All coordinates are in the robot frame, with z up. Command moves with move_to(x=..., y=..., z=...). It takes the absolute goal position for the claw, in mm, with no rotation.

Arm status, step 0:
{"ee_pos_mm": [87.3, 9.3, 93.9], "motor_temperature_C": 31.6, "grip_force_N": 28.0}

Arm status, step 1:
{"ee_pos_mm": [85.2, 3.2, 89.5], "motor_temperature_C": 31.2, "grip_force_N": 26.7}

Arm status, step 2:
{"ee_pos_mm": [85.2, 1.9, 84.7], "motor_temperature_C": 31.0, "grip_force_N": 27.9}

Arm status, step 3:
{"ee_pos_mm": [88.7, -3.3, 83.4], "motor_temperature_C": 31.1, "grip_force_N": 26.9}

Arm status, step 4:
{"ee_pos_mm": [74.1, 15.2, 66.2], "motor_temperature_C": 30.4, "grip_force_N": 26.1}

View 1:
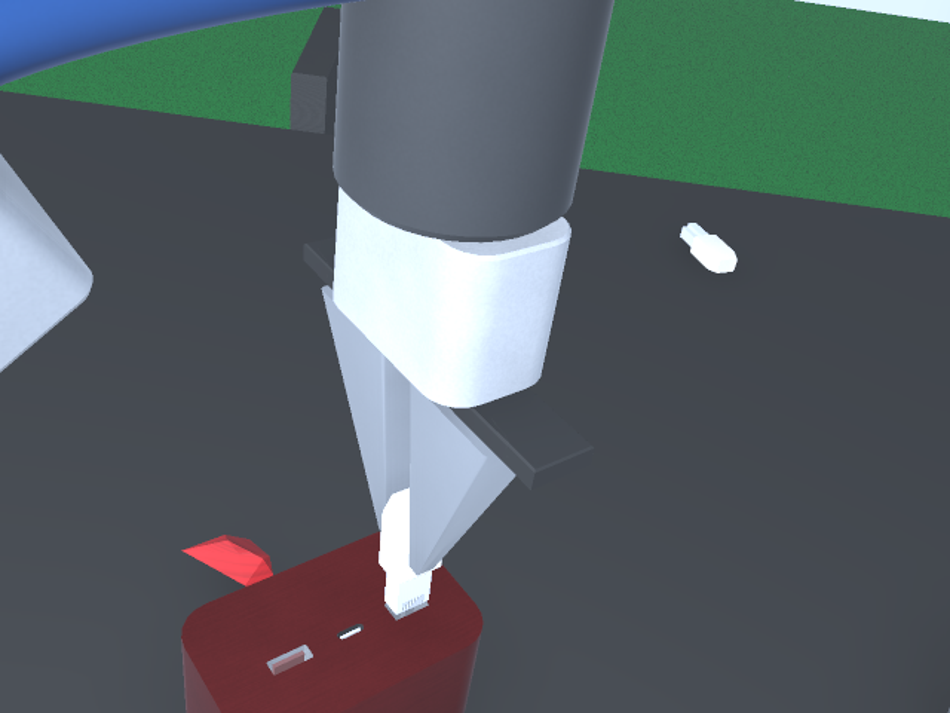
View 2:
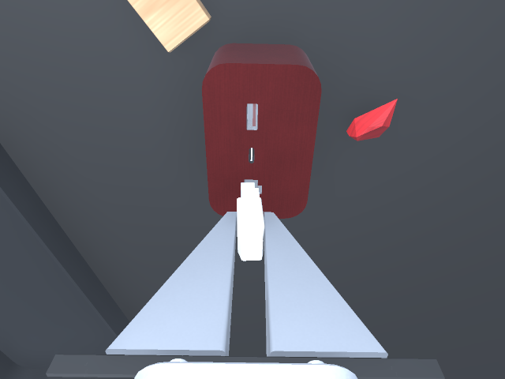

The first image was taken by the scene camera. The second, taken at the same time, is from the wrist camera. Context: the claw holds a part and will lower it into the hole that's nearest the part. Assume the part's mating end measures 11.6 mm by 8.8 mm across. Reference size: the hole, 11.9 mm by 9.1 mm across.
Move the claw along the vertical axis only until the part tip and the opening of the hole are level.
move_to(x=74.1, y=15.2, z=61.5)

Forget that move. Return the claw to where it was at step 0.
move_to(x=87.3, y=9.3, z=93.9)
